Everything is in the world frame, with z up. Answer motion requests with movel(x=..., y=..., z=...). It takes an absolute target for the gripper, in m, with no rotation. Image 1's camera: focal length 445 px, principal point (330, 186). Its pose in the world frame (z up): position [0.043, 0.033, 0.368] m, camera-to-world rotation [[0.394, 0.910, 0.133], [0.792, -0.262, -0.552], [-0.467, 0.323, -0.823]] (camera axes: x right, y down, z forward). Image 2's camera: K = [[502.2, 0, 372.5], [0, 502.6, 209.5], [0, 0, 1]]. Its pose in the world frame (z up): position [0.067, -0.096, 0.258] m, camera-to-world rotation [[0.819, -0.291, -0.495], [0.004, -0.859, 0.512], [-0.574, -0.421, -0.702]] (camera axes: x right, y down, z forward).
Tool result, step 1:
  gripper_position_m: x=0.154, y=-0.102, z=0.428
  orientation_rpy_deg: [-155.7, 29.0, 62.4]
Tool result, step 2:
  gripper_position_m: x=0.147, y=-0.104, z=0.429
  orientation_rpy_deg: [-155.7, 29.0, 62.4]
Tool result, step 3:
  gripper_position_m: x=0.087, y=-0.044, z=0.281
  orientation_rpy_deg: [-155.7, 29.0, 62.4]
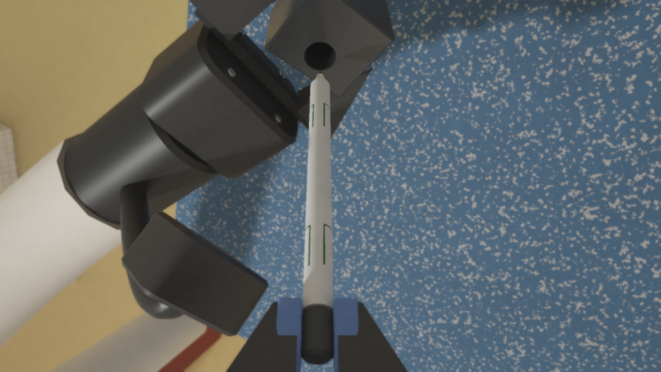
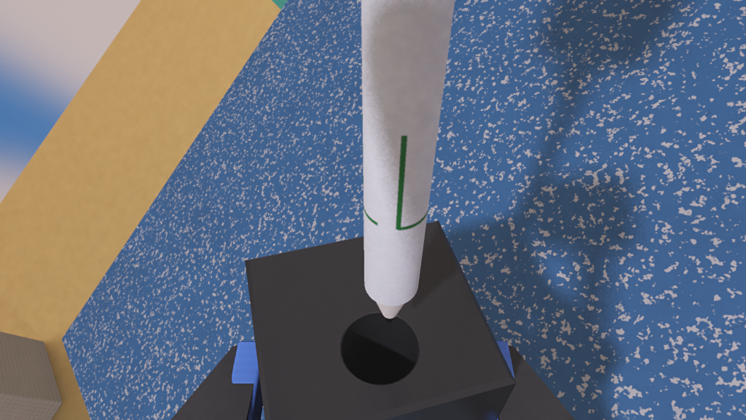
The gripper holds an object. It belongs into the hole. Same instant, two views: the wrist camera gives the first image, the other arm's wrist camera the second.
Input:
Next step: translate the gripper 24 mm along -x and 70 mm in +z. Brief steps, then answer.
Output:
Now at x=0.087, y=-0.044, z=0.281
Move by x=-0.024, y=0.000, z=0.070
x: 0.087 - 0.024 = 0.063
y: -0.044 + 0.000 = -0.044
z: 0.281 + 0.070 = 0.351
Answer: movel(x=0.063, y=-0.044, z=0.351)
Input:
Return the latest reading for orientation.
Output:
[-155.7, 29.0, 62.4]
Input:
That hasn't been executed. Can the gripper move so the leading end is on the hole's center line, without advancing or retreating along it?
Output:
movel(x=0.086, y=-0.043, z=0.282)
